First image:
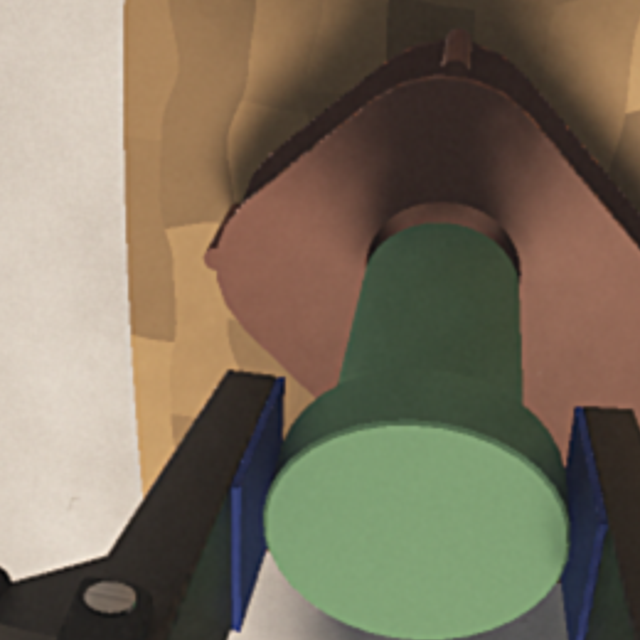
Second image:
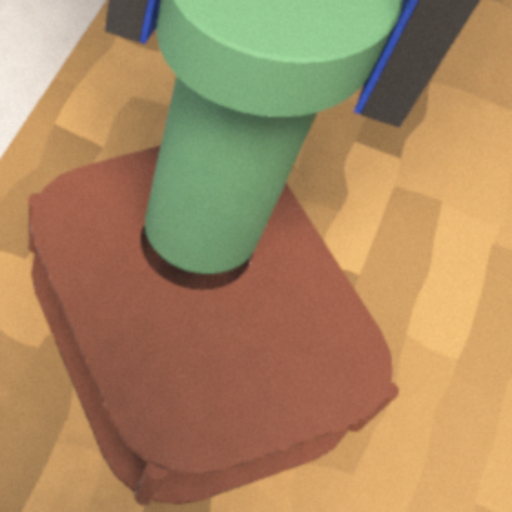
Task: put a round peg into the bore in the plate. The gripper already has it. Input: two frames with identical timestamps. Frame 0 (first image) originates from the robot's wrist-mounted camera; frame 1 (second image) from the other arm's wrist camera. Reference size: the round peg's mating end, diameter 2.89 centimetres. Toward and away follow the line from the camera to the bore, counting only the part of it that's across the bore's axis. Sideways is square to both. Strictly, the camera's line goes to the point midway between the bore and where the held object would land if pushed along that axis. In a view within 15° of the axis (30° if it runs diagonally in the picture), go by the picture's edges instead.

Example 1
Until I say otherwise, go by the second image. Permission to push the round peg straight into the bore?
Yes. It's lined up and straight, so slide it straight in.
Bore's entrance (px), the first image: (442, 272)
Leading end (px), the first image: (440, 293)
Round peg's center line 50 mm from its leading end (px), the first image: (423, 465)
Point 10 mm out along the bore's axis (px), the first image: (440, 299)
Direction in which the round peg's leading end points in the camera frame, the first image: [0.02, -0.34, 0.94]
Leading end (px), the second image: (202, 225)
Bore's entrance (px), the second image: (196, 242)
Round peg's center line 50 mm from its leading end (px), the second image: (257, 58)
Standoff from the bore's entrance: 7 mm
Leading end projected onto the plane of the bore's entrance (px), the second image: (196, 243)
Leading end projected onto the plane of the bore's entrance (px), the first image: (442, 274)
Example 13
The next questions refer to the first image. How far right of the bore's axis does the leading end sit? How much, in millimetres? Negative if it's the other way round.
0
